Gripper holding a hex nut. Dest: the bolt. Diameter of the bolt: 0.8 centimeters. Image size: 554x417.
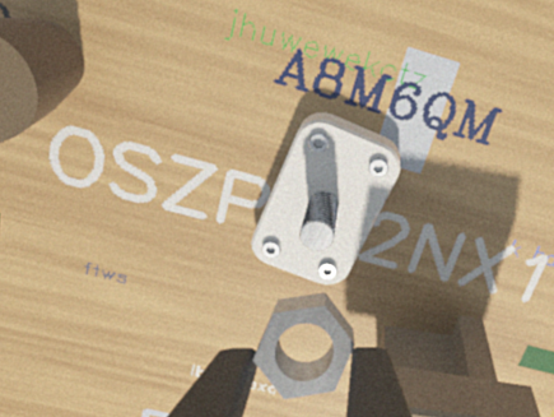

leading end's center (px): (306, 335)
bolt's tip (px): (316, 236)
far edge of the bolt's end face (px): (313, 251)
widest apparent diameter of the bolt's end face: 35 px
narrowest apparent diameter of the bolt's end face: 30 px
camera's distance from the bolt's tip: 12.7 cm
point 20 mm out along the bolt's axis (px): (304, 291)
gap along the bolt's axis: 36.7 mm
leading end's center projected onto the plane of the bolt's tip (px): (329, 220)
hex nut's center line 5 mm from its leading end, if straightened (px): (302, 357)

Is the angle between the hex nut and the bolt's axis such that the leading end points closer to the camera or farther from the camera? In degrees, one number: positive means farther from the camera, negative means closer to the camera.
+20

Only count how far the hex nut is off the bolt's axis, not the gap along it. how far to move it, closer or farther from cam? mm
farther, 4.5 mm

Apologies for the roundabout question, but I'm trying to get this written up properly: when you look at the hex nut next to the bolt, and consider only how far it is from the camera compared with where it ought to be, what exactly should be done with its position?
Move it farther from the camera

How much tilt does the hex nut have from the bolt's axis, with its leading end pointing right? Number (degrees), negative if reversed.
-1
